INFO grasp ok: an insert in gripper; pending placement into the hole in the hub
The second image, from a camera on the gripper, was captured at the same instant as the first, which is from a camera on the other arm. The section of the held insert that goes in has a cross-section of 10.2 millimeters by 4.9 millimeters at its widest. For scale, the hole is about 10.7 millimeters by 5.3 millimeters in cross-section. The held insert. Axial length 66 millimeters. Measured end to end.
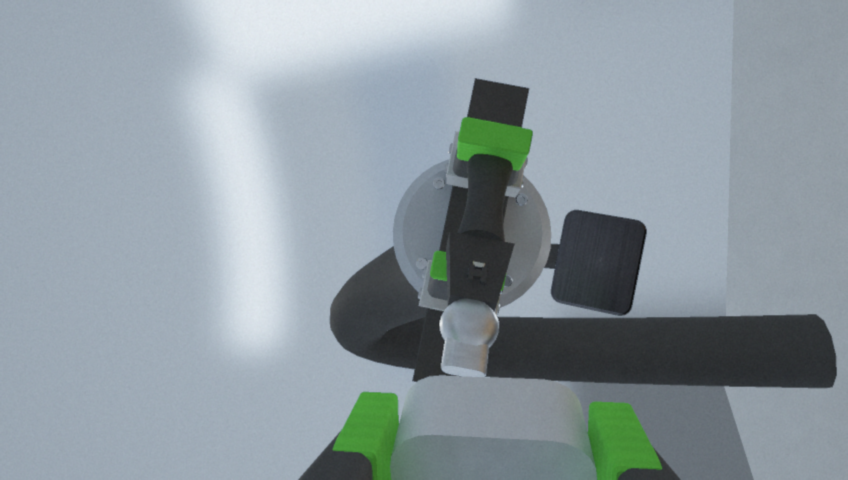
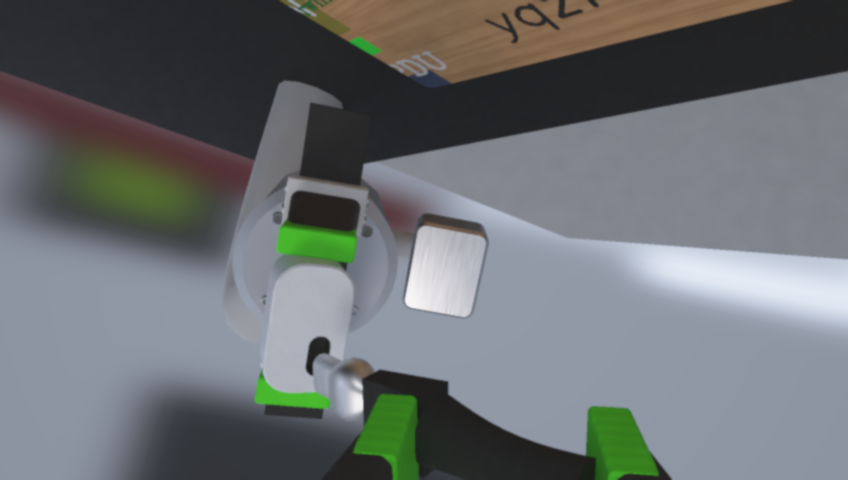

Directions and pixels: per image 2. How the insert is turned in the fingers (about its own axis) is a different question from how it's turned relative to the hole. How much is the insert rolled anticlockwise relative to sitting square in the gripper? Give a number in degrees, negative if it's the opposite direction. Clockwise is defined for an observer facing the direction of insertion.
-2
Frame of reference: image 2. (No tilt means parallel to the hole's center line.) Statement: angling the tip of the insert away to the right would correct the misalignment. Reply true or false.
true
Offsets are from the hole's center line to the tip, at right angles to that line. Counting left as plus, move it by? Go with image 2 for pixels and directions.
-0.7 mm
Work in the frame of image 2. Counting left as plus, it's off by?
0.7 mm
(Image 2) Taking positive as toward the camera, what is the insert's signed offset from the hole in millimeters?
+1.2 mm
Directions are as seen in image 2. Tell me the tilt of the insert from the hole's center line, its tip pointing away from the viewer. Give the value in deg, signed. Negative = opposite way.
-9
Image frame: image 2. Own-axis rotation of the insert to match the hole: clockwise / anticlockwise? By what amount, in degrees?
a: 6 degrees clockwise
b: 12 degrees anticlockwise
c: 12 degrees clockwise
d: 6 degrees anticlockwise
c
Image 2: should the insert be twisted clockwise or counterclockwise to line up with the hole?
clockwise
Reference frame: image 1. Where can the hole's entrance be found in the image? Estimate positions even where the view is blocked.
(456, 403)
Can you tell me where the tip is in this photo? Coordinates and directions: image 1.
(463, 372)
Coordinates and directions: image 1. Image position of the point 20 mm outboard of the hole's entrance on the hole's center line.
(462, 345)
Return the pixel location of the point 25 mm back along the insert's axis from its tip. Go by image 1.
(475, 279)
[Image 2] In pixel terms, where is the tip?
(321, 372)
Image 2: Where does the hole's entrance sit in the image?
(318, 356)
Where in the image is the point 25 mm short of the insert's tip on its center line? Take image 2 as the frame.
(396, 410)
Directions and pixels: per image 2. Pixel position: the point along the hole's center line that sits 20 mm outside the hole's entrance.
(331, 392)
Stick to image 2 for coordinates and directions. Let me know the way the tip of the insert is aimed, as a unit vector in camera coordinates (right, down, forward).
[-0.77, -0.14, 0.62]
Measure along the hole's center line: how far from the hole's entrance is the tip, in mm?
11.5 mm
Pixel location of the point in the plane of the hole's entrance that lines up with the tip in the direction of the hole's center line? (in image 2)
(314, 353)
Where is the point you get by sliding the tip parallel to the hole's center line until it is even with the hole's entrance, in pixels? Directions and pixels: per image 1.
(460, 408)
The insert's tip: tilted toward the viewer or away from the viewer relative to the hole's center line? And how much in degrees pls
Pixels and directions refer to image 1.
29 degrees away
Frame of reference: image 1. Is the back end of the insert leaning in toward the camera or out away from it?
toward
